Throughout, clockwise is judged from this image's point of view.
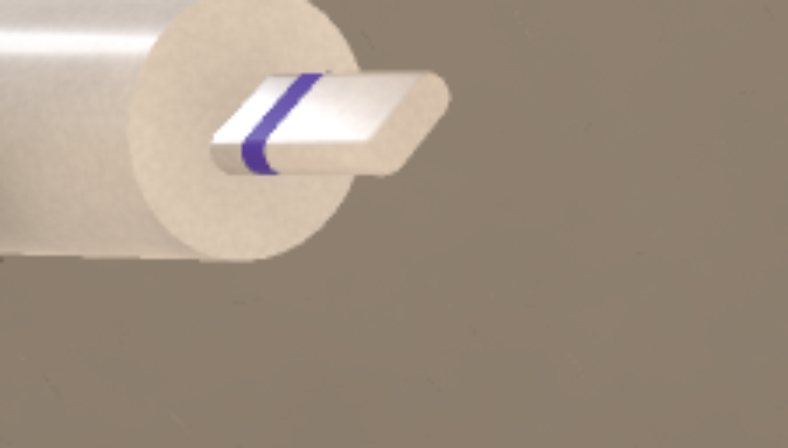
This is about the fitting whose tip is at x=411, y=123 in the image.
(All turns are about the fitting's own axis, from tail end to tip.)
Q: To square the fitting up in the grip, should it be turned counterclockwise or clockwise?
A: Clockwise
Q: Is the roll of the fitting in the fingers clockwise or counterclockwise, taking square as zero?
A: Counterclockwise
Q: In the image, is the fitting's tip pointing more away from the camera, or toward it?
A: Toward
